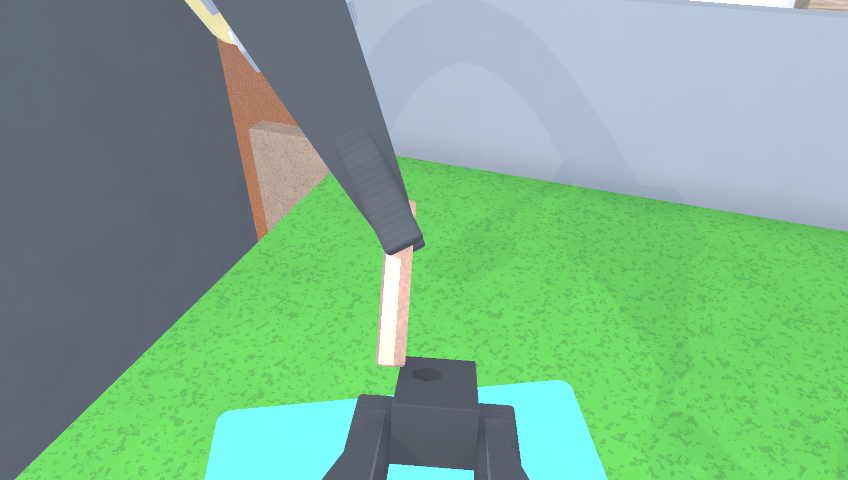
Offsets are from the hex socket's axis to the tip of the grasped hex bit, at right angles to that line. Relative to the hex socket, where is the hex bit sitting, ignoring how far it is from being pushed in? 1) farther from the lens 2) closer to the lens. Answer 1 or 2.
1
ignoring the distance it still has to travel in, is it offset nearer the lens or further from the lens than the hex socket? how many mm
further from the lens, 2 mm
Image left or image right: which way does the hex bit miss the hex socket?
Image left
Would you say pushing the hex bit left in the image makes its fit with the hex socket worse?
Yes
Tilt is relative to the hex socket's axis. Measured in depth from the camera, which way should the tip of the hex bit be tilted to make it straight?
Away from the camera
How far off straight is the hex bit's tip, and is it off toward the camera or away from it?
18°, toward the camera
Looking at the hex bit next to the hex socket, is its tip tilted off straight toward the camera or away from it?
Its tip is tilted off toward the camera.
